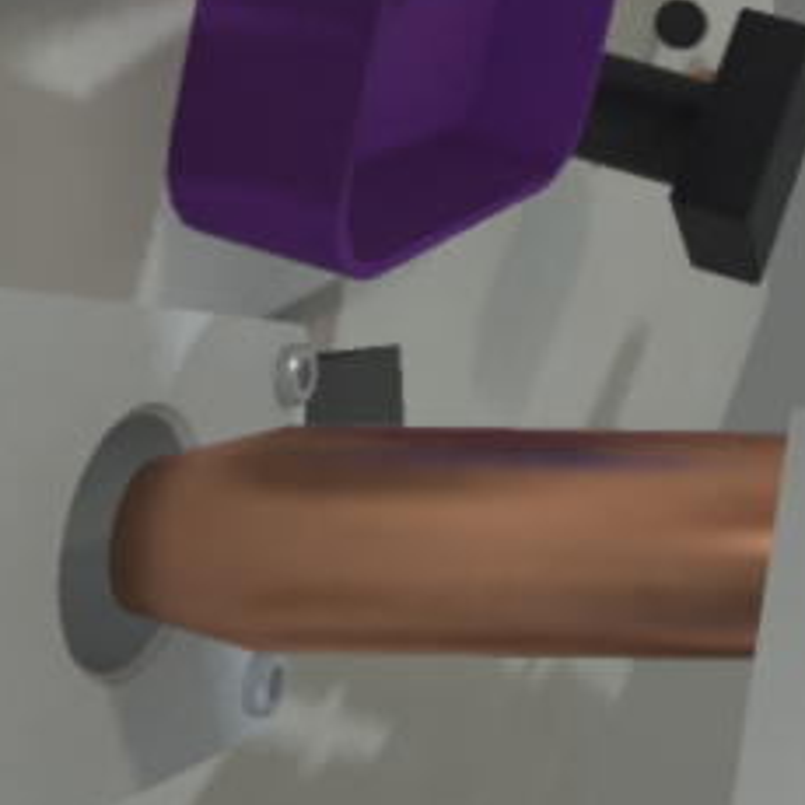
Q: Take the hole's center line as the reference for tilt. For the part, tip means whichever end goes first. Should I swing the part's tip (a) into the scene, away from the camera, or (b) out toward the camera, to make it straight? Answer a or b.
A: a
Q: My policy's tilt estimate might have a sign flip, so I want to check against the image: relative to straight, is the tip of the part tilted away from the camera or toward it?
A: The tip is tilted toward the camera.
